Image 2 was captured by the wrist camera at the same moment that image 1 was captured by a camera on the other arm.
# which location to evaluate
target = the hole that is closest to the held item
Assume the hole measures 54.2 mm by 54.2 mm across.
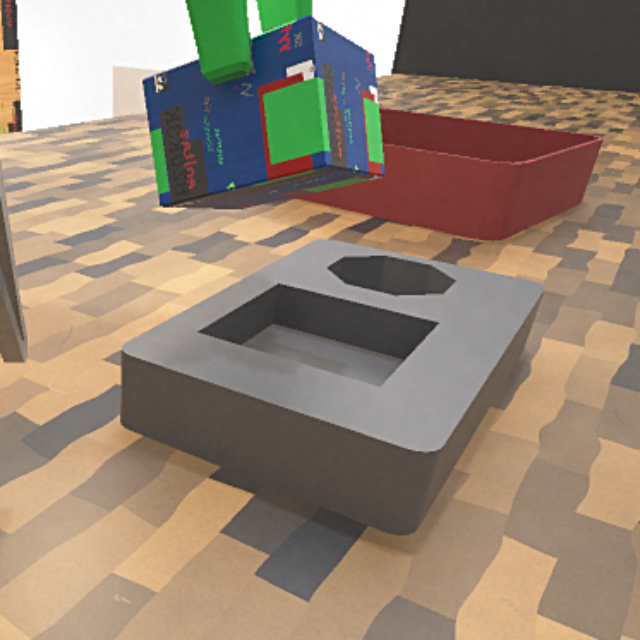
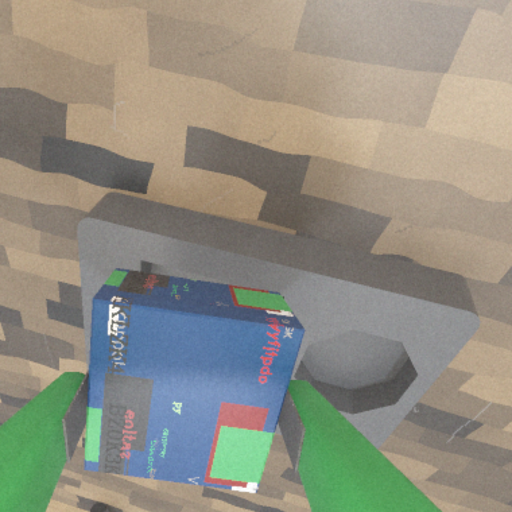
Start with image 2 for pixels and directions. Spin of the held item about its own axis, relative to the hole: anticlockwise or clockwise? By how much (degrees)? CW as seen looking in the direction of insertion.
1 degree anticlockwise
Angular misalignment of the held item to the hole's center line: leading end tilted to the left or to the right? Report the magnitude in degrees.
8 degrees left
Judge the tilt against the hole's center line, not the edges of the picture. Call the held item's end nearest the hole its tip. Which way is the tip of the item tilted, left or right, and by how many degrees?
Left, 8 degrees
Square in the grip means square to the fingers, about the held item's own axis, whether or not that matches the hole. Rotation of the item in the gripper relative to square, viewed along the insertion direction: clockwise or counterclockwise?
Clockwise
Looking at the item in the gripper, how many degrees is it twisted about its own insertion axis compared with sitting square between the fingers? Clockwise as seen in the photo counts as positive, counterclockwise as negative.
7°
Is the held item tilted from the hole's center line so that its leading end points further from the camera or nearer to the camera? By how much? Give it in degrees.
22 degrees further
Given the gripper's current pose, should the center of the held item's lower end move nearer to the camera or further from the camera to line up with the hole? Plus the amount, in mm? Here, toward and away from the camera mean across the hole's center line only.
20.7 mm further
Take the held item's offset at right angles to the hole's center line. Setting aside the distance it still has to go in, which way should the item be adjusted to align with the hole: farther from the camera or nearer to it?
Farther
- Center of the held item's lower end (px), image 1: (275, 191)
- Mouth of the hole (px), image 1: (321, 327)
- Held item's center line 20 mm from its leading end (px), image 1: (266, 118)
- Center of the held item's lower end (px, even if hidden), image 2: (185, 354)
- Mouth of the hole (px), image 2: (200, 334)
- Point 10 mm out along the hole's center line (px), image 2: (194, 350)
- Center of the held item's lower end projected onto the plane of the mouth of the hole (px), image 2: (210, 292)
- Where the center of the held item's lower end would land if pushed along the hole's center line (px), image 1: (259, 309)
